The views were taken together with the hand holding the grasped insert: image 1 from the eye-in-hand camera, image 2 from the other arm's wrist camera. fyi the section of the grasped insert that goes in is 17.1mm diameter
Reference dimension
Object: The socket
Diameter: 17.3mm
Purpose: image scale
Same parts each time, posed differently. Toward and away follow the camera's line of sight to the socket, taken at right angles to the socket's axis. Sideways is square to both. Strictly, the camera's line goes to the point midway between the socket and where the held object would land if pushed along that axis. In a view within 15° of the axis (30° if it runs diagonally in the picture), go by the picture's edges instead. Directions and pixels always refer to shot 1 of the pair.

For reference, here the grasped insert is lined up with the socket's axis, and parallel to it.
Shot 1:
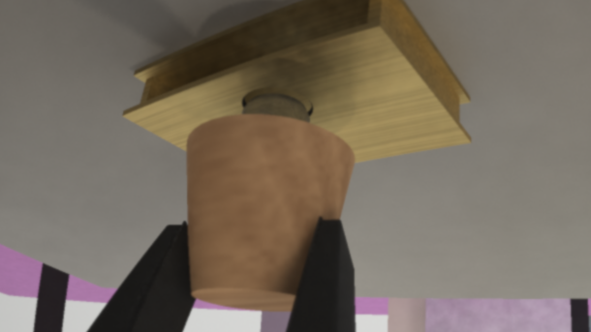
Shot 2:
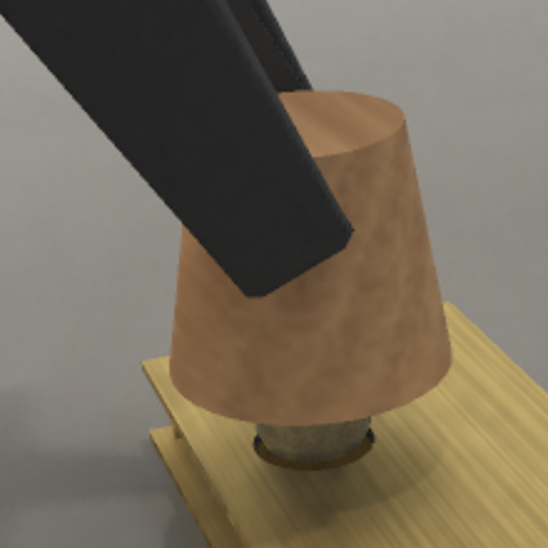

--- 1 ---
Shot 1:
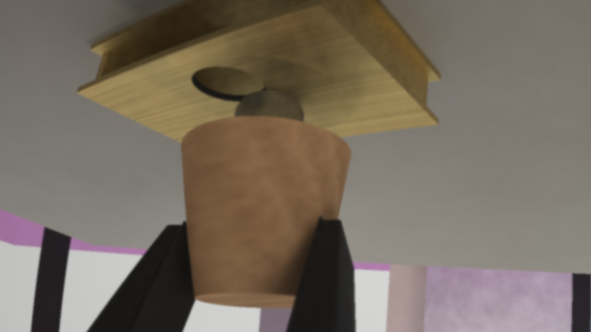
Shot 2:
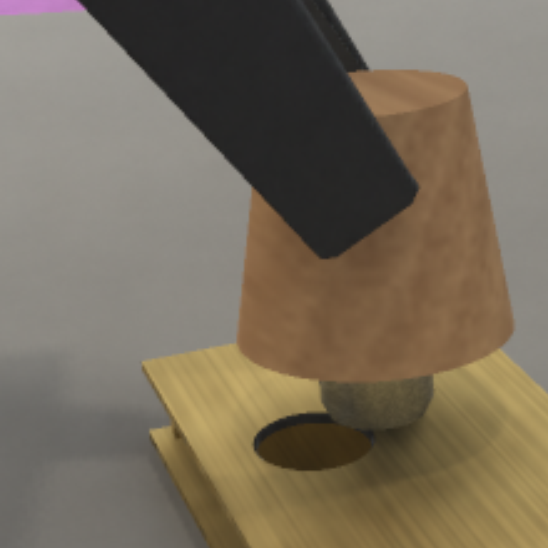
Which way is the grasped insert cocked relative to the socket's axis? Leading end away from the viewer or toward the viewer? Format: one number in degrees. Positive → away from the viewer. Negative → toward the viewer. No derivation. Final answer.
2.7

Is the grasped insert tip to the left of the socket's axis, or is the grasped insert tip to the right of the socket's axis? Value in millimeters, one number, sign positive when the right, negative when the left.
10.9

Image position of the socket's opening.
(228, 85)

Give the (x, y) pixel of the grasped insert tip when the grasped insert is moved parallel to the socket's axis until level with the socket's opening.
(270, 101)
